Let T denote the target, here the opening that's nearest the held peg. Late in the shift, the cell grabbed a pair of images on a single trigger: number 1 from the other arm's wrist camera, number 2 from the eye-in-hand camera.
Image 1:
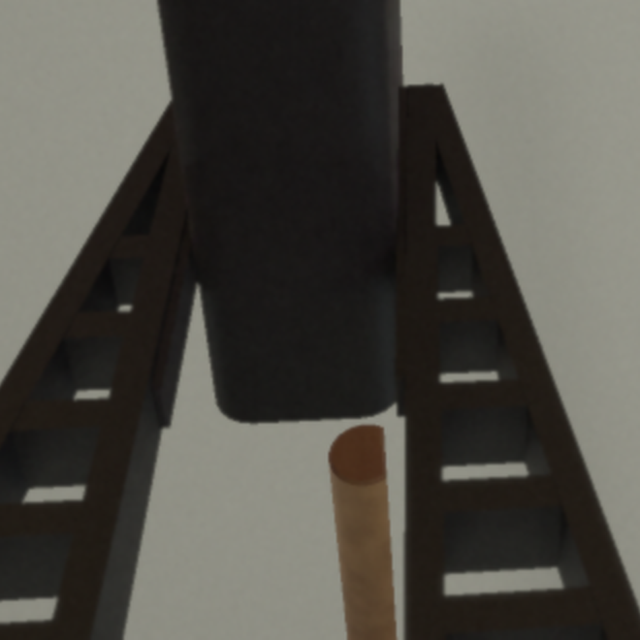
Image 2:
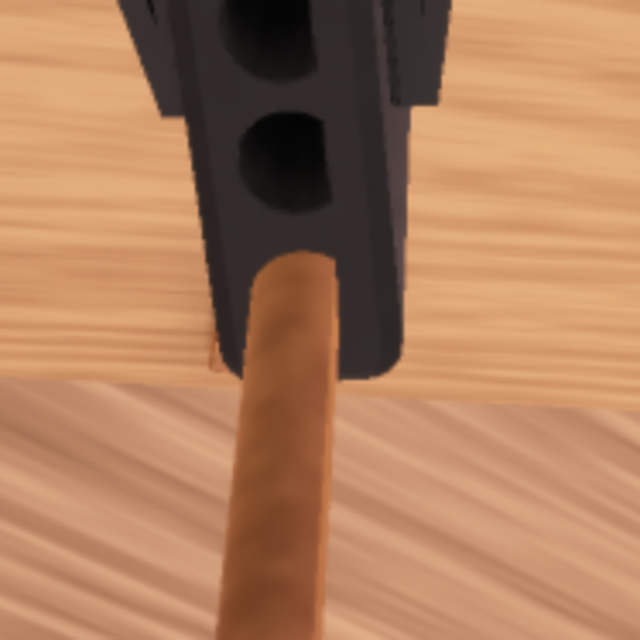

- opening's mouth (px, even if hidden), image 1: [327, 268]
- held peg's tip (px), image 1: [364, 452]
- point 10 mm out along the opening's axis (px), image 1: [332, 337]
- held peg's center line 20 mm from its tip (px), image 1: [372, 549]
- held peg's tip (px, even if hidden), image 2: [306, 295]
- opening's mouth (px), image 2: [292, 163]
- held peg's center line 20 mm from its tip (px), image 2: [294, 452]
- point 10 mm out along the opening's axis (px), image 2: [285, 214]
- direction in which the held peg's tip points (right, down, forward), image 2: [-0.05, -0.69, 0.72]
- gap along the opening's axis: 27 mm
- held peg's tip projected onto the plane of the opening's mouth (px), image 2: [321, 148]
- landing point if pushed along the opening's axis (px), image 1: [353, 275]

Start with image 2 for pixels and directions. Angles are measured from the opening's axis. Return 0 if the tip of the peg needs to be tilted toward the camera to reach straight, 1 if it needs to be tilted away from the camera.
1

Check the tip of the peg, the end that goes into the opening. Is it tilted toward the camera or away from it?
Toward the camera

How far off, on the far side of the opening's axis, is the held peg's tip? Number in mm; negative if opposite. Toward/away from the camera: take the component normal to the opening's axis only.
-2

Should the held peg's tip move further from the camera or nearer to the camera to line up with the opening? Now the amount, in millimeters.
2 mm further

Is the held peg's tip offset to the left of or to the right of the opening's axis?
right

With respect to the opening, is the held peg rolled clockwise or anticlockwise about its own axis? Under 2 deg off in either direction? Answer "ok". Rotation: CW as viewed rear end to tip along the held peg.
clockwise

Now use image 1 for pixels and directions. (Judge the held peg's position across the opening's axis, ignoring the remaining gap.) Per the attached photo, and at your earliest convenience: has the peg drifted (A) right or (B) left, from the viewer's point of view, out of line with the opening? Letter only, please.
A

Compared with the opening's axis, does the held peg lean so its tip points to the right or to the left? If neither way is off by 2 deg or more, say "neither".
neither
